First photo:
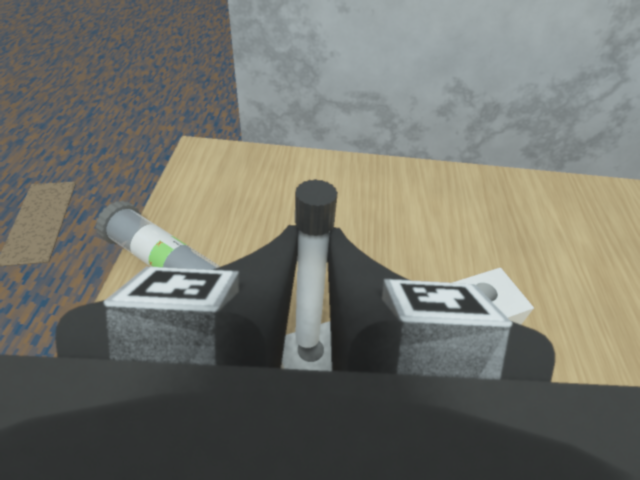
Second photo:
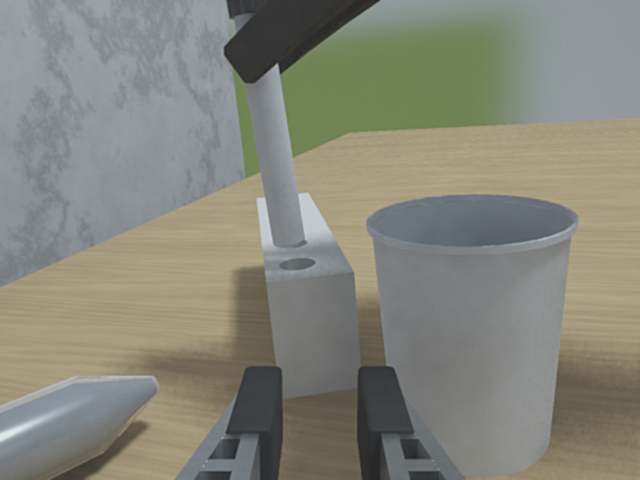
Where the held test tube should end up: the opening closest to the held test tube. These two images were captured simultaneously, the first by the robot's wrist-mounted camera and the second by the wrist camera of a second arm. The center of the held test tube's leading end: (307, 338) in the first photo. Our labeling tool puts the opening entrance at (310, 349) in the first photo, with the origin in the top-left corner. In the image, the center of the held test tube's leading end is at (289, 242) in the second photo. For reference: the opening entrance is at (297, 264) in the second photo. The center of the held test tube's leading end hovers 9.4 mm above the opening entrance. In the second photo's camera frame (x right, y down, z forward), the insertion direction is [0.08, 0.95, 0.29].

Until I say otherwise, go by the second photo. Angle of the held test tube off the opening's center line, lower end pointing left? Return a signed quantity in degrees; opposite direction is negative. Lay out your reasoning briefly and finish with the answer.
Lower end at (289, 242)
50 mm back along its center line: (267, 111)
If it were straight, that would be at (275, 110)
The difference has a component of 8.1 px left
At about 2.78 px/mm, that's 8.1 / 2.78 = 2.9 mm
Its top leans asin(2.9 / 50) = 3° that way, so its lower end points right
=> -3
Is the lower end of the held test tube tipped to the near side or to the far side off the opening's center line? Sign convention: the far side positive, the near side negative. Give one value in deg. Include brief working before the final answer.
If it were straight, the held test tube would be seen about 73° from end-on
It's seen about 75° from end-on
Its top leans 75 - 73 = 2° to the far side, so its lower end points to the near side
=> -2
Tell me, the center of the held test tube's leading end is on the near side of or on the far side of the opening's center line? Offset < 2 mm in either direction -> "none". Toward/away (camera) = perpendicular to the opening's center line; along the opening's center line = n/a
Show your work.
The second photo: lower end at (289, 242), opening at (297, 264)
The first photo: lower end at (307, 338), opening at (310, 349)
Let g be the gap along the axis, d the offset away from the second photo's camera, and s the offset to the right in the second photo
s ≈ -2.2 mm
In the second photo it looks 8.4 mm out along the axis: 0.95 g + 0.32 d = 8.4
In the first photo it looks -2.2 mm across the axis (right is positive): 0.93 d + 0.36 s = -2.2
Solving: g = 9.4 mm, d = -1.5 mm
=> none
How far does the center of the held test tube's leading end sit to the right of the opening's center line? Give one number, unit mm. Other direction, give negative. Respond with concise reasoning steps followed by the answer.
Lower end at (289, 242), opening at (297, 264)
Gap along the axis ≈ 9.4 mm
Pushed straight in, it lands at (291, 265)
Its miss has a component of 5.7 px left
Scale that way ≈ 2.56 px/mm
Offset = 5.7 / 2.56 = 2.2 mm
=> -2.2
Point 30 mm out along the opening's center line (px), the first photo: (312, 320)
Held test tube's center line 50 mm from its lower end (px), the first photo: (311, 276)
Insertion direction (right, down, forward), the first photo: [-0.05, 0.67, 0.74]
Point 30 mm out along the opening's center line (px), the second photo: (289, 189)
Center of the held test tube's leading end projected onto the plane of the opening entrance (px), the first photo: (306, 346)
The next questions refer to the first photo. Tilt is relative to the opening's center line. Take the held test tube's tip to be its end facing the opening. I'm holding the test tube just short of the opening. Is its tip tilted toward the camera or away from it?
Toward the camera.
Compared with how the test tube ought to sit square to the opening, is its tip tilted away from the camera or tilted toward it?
Toward it
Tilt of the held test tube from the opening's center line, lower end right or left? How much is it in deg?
0°
